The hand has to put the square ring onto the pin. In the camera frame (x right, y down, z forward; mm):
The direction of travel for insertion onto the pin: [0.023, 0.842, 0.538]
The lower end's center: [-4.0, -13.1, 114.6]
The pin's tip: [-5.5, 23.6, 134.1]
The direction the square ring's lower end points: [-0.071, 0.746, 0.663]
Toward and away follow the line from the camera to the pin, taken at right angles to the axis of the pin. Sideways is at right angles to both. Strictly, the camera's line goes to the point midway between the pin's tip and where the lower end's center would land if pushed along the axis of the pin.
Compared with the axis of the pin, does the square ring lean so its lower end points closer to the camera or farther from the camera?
farther
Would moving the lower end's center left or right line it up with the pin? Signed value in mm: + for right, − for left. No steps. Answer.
-2.7
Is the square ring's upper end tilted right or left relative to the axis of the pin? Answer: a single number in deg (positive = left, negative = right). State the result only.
-5
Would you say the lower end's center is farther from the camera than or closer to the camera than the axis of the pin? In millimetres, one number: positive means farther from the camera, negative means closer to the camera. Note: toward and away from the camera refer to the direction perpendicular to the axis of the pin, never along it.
3.2
